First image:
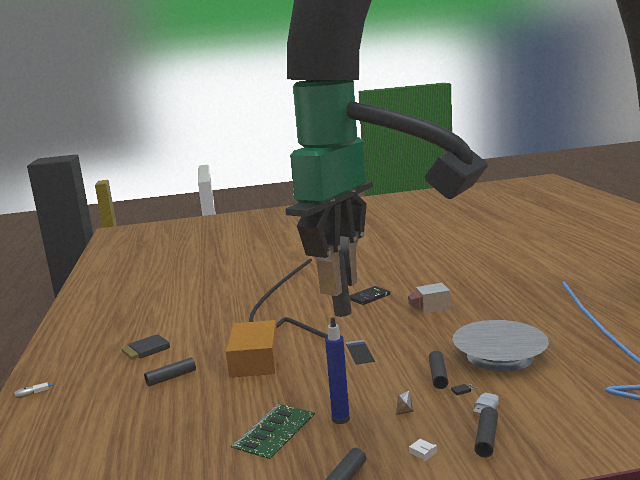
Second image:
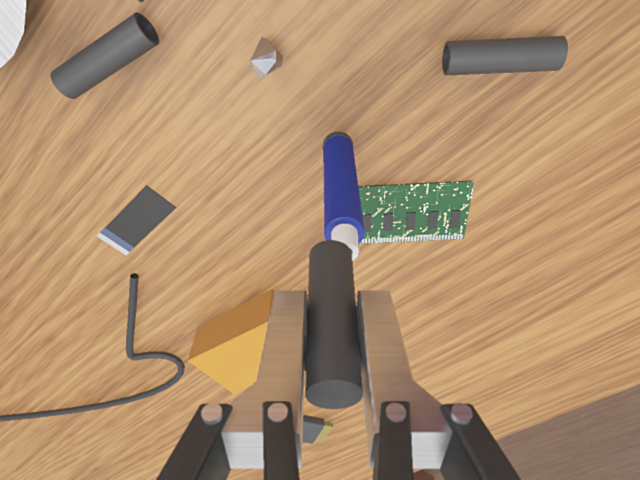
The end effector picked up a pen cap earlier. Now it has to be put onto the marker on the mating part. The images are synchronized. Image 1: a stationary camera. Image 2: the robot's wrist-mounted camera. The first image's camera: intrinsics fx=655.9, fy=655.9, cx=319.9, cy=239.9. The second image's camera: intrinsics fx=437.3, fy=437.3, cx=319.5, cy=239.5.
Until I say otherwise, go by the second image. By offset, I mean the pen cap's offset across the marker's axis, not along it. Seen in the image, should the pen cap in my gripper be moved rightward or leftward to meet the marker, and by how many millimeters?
Rightward, 5.8 mm
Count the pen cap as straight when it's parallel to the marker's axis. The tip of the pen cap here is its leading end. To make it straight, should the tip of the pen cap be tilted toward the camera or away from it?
The tip should be tilted 4° away from the camera.
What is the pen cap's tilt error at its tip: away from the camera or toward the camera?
The tip is off by 4° toward the camera.
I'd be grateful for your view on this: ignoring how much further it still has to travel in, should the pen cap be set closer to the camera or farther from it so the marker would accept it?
farther
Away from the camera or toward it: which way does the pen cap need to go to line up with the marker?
away
